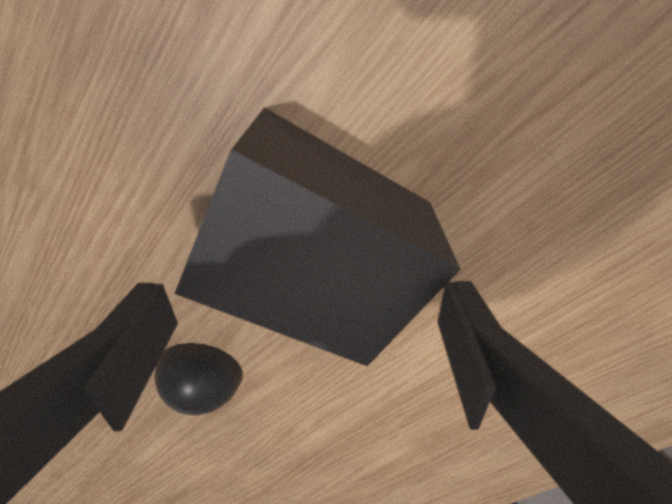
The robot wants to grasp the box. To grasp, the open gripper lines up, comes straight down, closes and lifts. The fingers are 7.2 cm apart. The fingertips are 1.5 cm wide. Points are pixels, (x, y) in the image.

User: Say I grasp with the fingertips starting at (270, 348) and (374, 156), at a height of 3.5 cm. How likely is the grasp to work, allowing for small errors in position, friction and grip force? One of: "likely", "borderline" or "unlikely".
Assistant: likely
